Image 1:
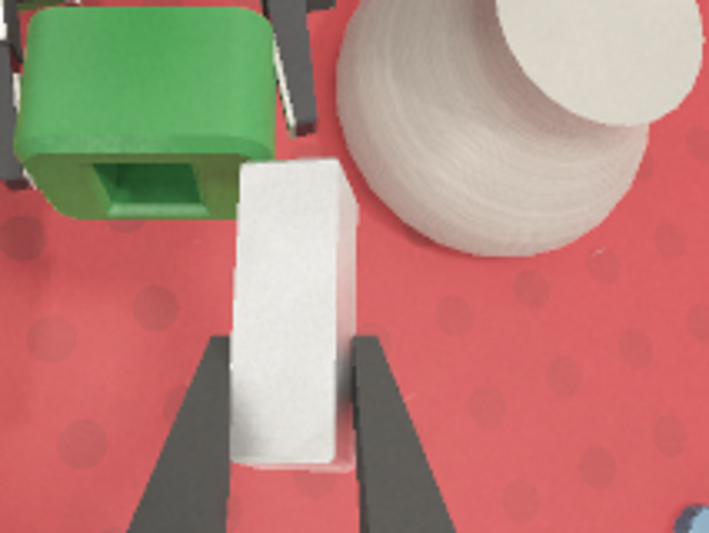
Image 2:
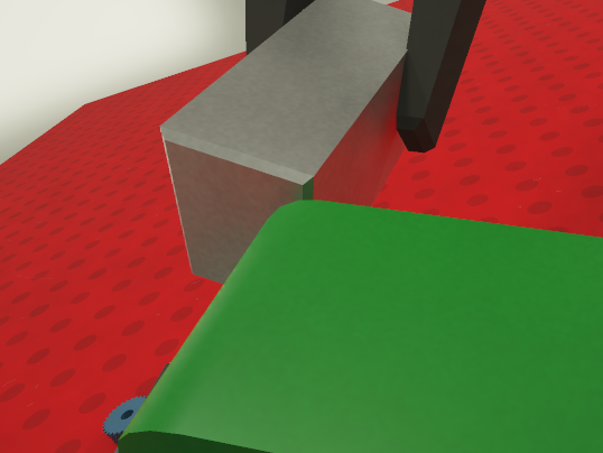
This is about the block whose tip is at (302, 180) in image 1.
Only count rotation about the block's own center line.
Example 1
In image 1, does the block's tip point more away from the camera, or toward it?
Away

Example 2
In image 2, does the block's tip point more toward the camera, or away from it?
Toward

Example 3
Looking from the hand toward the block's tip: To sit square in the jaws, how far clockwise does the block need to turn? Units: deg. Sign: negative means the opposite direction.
12
